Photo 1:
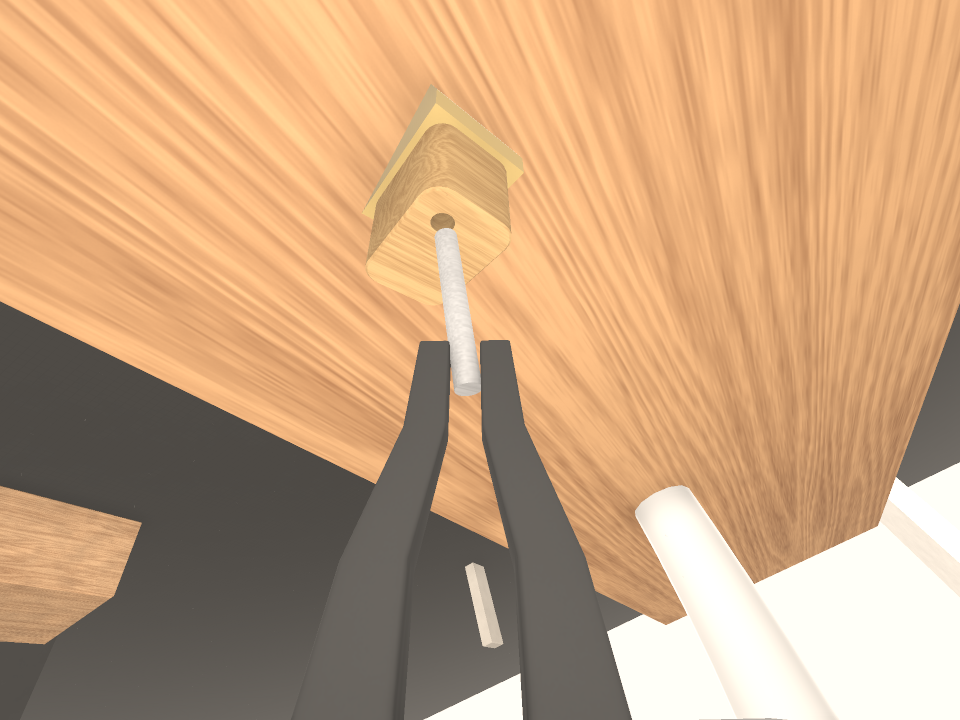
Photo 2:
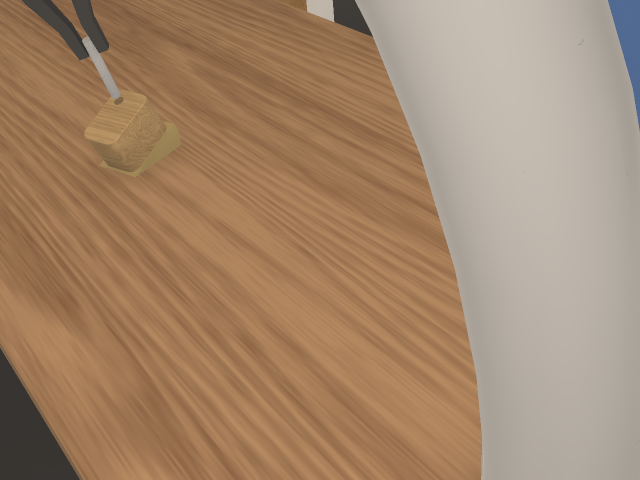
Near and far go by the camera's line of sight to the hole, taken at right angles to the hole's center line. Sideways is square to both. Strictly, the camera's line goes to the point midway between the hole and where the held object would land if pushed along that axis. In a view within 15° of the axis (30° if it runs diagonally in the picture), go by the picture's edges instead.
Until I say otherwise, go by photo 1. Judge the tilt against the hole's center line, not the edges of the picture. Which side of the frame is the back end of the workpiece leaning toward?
Right

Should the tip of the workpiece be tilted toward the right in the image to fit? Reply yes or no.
yes

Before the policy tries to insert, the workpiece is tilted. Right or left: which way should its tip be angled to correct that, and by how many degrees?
Right, 7 degrees

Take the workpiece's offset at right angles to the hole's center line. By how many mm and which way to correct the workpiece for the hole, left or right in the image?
1.4 mm left

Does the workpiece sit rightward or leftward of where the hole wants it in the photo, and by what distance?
Rightward, 1.4 mm

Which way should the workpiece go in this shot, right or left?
It should go left.
